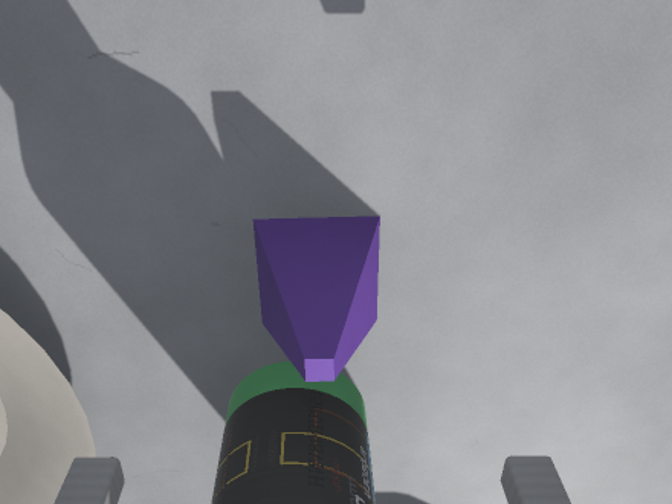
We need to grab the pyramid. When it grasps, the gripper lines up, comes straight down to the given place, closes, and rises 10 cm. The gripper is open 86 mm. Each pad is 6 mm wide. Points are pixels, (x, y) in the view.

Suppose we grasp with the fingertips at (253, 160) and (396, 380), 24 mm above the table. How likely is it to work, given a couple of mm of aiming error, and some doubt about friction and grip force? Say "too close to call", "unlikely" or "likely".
too close to call
